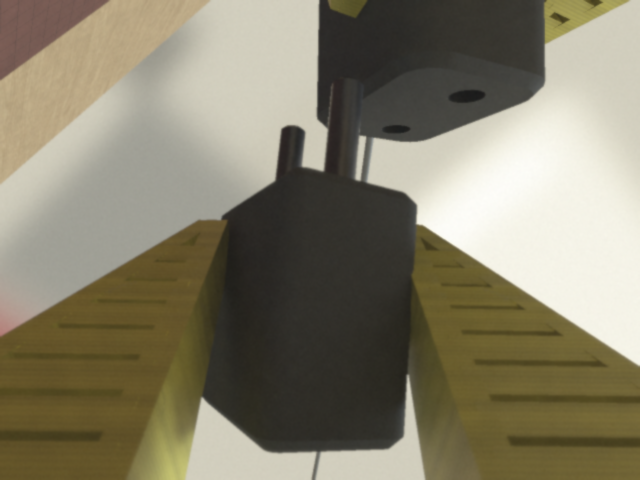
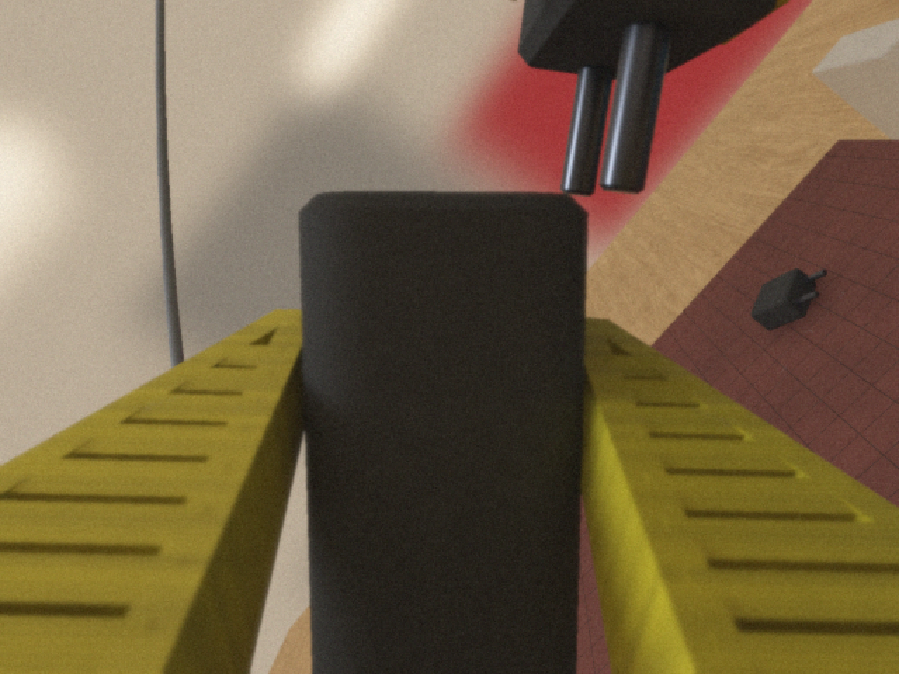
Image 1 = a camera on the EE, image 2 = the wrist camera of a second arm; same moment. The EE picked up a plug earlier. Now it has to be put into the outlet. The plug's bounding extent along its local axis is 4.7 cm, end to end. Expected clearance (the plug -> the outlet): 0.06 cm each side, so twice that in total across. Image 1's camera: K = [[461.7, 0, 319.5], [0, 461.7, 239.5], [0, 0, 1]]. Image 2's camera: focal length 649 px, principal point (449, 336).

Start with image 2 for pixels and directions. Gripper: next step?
Tilt the plug's tail end 7.6° left and 3.4° away from the camera, pivoting on its tip. Shift the plug 19.1 mm left and 5.0 mm toward the camera. Then slide it straight in.
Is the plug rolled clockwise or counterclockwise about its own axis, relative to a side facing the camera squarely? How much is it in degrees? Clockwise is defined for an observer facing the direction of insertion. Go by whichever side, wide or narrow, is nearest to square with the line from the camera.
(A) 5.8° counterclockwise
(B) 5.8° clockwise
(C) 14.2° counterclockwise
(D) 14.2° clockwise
C
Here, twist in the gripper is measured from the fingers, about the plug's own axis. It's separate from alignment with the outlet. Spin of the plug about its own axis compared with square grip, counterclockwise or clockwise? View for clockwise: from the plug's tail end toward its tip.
clockwise
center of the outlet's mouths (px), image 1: (427, 114)
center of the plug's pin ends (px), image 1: (317, 108)
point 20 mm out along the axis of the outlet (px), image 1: (426, 231)
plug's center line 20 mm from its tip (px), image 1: (304, 233)
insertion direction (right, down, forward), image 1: [0.02, -1.00, 0.06]
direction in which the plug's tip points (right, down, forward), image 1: [0.10, -0.98, 0.18]
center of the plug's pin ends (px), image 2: (595, 193)
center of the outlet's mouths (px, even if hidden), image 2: (420, 205)
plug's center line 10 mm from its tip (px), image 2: (611, 100)
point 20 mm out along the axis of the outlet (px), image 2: (419, 9)
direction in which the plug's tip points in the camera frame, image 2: [-0.12, 0.97, 0.19]
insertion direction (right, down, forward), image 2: [0.00, 0.99, 0.13]
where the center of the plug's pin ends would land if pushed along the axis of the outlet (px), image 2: (595, 207)
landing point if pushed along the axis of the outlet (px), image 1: (317, 99)
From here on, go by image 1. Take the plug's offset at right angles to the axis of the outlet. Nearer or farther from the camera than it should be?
nearer
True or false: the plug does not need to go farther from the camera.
False
